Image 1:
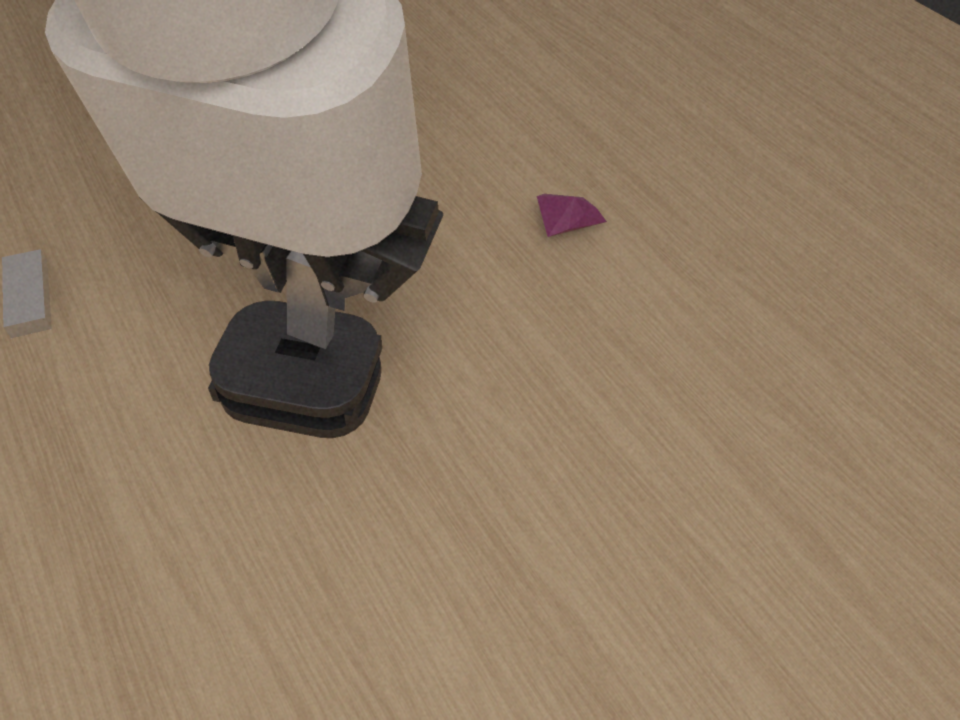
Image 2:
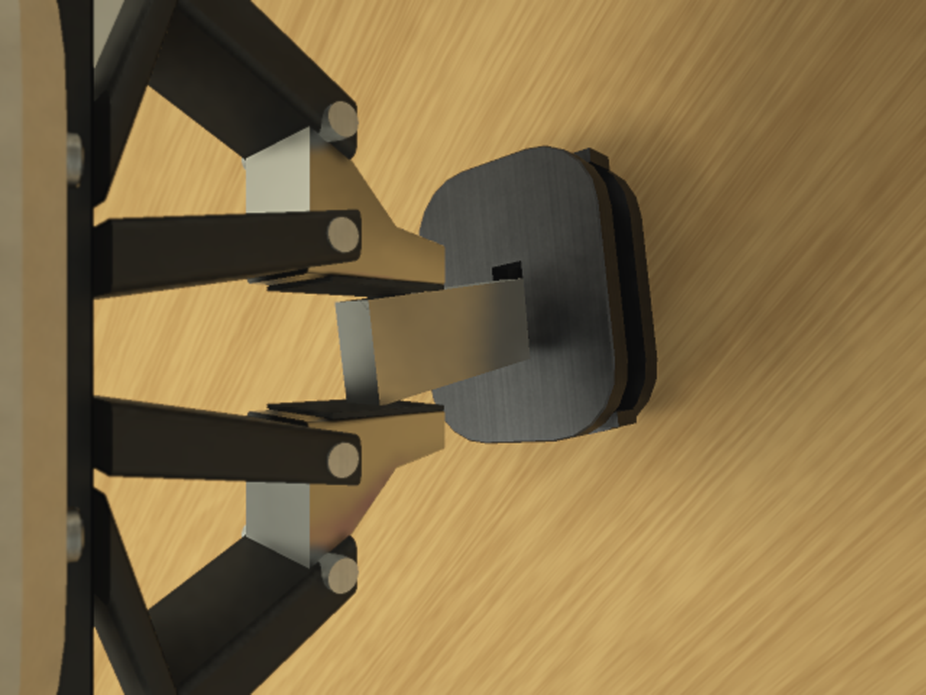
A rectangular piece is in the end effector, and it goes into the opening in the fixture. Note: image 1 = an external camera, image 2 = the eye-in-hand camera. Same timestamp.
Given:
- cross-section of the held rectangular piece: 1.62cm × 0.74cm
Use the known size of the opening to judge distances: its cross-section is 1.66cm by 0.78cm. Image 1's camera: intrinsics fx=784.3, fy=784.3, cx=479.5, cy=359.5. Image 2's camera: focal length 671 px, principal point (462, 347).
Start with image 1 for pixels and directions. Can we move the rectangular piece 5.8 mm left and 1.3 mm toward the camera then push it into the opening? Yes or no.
No. Tilt the rectangular piece's tail end 8° left and 4° away from the camera, pivoting on its leading end. Roll it 7° counterclockwise, as seen from its tail end. Then make that move, and guide it straight in.
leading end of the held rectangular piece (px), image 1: (310, 334)
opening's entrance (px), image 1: (298, 349)
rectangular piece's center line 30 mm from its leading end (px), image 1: (312, 284)
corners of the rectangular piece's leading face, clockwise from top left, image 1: (295, 320), (333, 335), (325, 349), (286, 334)
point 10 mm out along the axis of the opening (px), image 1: (294, 333)
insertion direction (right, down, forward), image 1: [-0.04, 0.61, 0.79]
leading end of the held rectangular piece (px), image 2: (511, 319)
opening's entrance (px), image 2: (509, 302)
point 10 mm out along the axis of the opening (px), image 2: (481, 299)
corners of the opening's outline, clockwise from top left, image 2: (491, 267), (521, 260), (528, 338), (498, 342)
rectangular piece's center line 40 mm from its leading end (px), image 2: (372, 350)
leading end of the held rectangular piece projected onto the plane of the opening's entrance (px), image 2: (526, 320)
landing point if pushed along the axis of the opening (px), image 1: (312, 343)
